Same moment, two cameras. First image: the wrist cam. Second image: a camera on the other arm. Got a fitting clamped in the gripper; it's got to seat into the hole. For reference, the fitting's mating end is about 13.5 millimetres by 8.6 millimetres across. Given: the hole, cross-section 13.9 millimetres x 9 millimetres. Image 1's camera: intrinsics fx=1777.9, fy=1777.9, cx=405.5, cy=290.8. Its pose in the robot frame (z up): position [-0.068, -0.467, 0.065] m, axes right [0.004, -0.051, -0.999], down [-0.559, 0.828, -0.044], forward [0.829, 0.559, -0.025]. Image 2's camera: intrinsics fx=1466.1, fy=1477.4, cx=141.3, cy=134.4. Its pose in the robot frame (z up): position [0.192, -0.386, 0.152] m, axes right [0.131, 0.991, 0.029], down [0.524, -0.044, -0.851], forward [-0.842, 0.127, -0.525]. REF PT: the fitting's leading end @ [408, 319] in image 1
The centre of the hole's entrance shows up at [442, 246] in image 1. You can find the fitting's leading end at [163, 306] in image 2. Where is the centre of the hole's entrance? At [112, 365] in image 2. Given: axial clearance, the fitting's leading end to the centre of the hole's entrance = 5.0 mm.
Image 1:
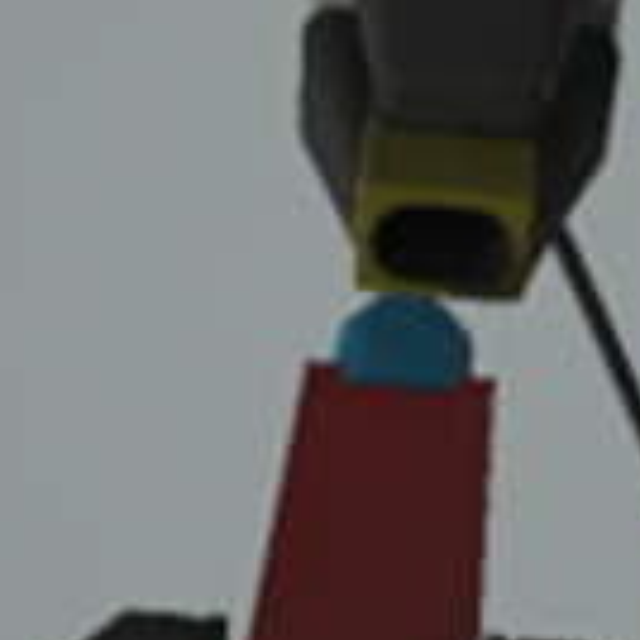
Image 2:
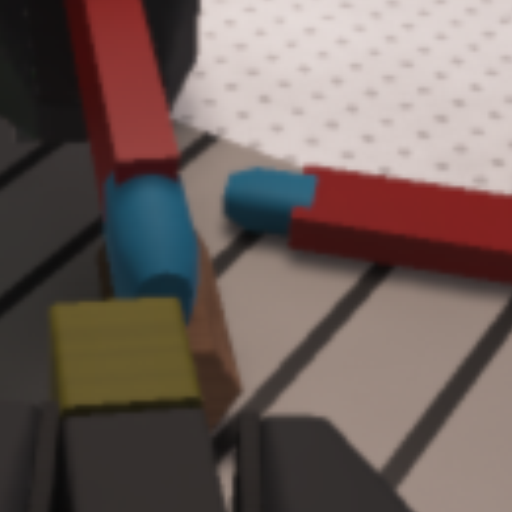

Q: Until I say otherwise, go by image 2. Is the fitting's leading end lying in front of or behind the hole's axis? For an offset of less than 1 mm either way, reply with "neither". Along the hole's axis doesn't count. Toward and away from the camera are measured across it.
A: in front
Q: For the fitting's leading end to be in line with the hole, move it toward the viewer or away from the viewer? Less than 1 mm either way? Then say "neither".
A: away
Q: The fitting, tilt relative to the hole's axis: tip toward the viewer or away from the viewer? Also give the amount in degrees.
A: 1° away
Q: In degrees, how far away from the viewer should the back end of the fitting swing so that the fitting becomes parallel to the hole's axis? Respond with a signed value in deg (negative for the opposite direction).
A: 1
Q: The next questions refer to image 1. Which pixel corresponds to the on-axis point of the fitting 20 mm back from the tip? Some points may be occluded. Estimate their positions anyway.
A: [392, 444]
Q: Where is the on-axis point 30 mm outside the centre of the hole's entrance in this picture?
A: [430, 433]
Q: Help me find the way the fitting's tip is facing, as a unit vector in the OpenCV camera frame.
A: [0.08, -0.55, 0.83]
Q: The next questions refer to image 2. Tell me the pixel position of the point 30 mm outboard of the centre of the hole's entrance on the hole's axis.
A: [83, 184]
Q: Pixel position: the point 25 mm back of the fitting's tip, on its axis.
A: [132, 157]
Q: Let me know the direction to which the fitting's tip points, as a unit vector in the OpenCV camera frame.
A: [0.13, 0.58, -0.80]
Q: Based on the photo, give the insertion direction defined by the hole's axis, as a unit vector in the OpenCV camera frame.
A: [0.13, 0.56, -0.82]
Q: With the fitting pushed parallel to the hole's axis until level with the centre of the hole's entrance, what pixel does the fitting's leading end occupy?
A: [170, 340]
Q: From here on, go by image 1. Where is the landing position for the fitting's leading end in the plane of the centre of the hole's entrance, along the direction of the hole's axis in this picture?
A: [411, 291]
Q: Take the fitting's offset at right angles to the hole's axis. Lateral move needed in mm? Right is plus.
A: 2.8 mm
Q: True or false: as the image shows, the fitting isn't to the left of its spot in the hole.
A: False
